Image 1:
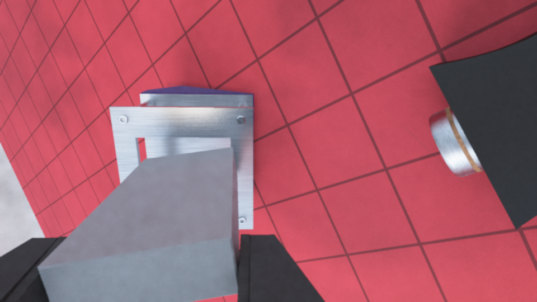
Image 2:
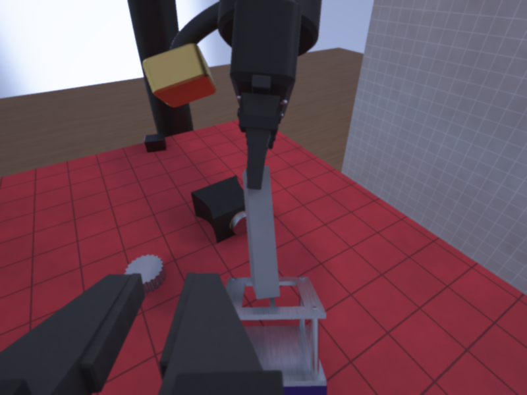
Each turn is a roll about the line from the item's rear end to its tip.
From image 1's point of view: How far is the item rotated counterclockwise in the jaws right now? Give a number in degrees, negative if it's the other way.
7
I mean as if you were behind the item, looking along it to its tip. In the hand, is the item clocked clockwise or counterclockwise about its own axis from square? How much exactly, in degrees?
7 degrees counterclockwise
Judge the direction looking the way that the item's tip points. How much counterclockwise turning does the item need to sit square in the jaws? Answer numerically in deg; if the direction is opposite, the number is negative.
-7
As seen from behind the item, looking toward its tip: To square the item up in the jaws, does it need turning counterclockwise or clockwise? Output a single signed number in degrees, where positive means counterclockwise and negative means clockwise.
-7
